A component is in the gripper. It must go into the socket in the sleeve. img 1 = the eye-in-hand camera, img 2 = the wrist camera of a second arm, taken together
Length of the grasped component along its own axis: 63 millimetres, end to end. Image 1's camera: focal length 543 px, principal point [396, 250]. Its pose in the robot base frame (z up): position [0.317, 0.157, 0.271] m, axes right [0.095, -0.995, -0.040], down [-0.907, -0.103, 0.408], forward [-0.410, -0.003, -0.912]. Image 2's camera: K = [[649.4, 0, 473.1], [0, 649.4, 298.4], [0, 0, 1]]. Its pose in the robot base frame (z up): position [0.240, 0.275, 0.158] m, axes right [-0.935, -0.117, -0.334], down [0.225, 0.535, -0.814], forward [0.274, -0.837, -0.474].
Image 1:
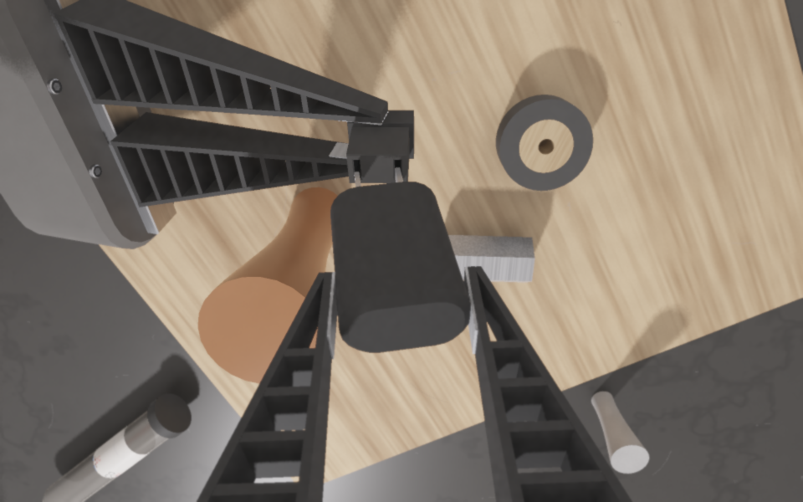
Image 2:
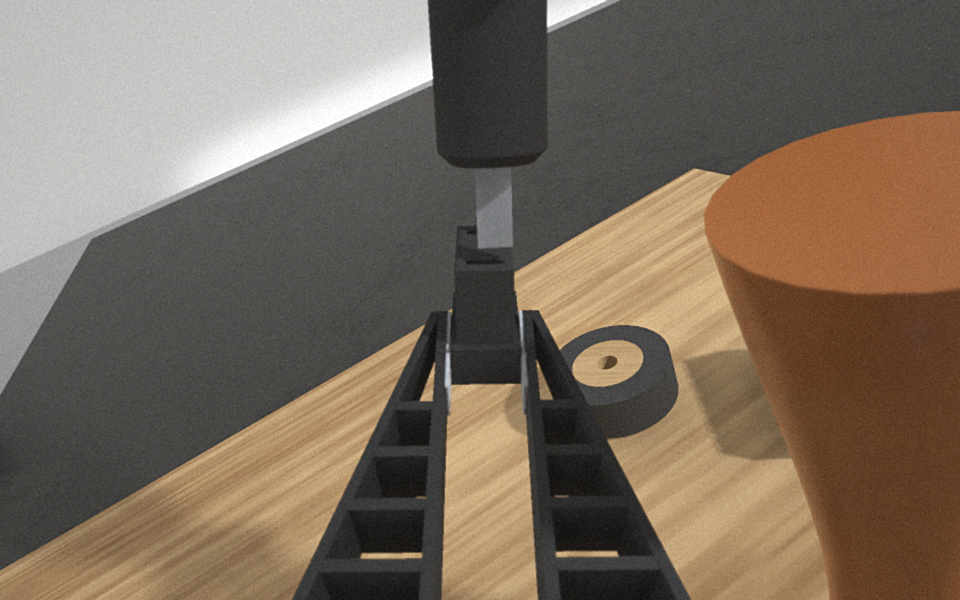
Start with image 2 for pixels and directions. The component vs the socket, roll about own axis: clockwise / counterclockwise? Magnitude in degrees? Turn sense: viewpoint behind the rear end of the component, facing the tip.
0°
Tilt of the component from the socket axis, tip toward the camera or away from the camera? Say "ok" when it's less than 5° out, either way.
Toward
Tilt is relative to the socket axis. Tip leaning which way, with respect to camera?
Toward the camera.
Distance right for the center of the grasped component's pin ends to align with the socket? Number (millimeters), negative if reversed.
-2.1
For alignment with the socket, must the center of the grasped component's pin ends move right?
No
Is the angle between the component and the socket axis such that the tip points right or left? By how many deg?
Right, 1°
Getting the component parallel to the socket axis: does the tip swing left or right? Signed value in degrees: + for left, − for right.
1
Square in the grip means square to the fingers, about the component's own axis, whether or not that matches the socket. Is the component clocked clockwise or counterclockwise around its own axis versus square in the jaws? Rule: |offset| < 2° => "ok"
ok
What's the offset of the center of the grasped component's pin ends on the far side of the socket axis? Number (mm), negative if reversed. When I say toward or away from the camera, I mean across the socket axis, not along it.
-0.1
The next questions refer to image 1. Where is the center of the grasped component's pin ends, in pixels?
[377, 177]
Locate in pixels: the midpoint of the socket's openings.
[377, 169]
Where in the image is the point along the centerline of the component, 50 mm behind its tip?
[399, 289]
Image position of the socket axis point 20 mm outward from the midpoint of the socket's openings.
[372, 209]
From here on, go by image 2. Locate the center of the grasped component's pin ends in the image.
[494, 238]
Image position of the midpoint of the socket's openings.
[483, 245]
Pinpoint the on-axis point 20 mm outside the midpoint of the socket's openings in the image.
[482, 143]
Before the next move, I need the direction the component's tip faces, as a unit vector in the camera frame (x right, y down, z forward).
[0.04, 0.93, 0.35]
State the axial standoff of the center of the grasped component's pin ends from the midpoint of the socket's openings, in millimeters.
1.4 mm
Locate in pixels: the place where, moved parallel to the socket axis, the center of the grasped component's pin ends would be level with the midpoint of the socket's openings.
[494, 245]
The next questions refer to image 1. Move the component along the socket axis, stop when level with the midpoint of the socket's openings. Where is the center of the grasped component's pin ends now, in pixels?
[377, 175]
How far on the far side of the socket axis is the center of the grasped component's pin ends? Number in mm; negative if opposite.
2.1
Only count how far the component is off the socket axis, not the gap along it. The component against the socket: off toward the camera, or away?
away
